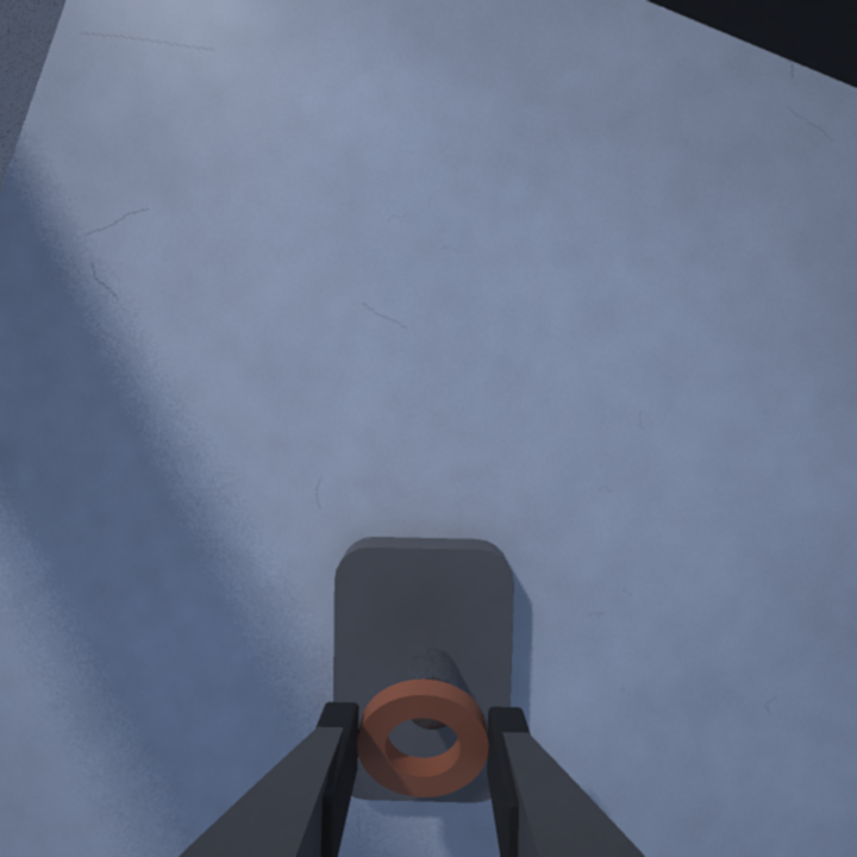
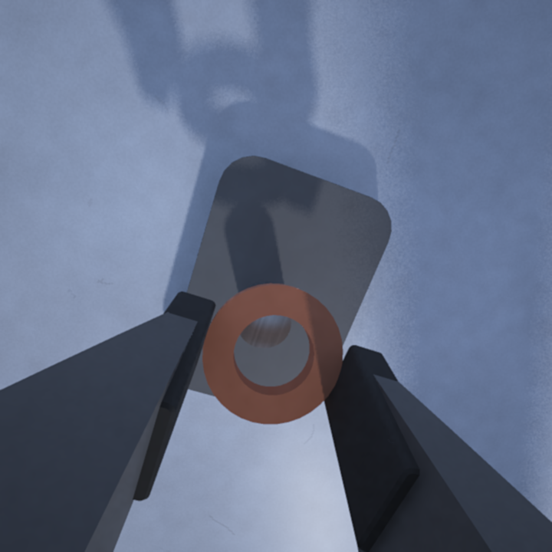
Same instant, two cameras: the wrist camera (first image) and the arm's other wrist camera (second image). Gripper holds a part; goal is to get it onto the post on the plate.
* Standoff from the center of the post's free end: 1.3 cm
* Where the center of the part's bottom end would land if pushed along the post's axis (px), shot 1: (424, 701)
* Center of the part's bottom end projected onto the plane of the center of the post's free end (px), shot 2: (270, 328)
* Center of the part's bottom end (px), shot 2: (272, 349)
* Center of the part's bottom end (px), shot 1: (423, 729)
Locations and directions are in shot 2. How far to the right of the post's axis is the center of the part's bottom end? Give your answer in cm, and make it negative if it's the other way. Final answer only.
0.2
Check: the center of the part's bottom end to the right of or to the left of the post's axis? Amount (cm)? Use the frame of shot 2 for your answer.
0.2 cm right
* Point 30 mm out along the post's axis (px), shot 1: (431, 781)
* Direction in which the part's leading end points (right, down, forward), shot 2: [-0.11, -0.05, 0.99]
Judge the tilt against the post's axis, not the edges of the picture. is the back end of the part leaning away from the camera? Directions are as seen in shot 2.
no
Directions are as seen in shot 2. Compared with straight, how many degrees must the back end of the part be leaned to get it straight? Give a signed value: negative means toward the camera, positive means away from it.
+13°
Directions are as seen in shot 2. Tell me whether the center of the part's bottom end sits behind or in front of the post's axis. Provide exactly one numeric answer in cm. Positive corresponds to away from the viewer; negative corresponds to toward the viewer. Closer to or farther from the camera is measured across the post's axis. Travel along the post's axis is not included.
0.1
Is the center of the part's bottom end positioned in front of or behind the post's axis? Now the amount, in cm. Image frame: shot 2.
0.1 cm behind
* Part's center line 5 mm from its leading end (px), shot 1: (422, 746)
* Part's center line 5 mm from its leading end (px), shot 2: (274, 355)
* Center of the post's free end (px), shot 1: (431, 703)
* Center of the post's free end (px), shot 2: (264, 323)
